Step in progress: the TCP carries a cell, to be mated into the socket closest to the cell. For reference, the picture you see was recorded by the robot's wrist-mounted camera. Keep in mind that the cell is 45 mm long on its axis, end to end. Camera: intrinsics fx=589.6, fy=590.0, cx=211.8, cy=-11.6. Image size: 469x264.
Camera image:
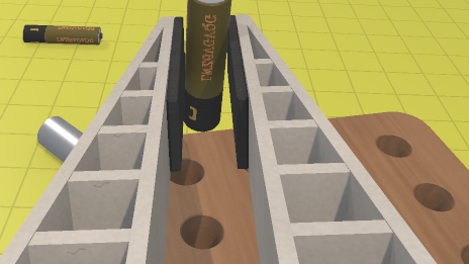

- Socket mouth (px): (202, 230)
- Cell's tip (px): (201, 117)
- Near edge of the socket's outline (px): (201, 248)
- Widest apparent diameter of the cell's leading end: 36 px
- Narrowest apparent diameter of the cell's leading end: 28 px
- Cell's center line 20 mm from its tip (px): (205, 65)
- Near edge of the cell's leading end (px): (200, 132)
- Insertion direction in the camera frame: [-0.05, 0.91, 0.41]
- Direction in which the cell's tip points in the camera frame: [-0.06, 0.81, 0.59]
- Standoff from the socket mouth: 39 mm
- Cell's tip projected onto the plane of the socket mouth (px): (195, 222)
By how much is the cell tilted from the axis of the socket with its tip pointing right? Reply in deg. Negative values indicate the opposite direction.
-1
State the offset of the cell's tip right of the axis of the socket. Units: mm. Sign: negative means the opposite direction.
-2
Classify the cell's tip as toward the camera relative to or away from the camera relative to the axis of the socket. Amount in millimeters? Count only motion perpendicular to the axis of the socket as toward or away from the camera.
3 mm away
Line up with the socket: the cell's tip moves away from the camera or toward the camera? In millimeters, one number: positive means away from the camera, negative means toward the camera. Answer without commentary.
-3
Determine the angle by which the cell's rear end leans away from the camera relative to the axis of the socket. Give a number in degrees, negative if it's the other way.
-12
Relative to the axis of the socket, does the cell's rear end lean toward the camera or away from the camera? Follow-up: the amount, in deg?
12 deg toward
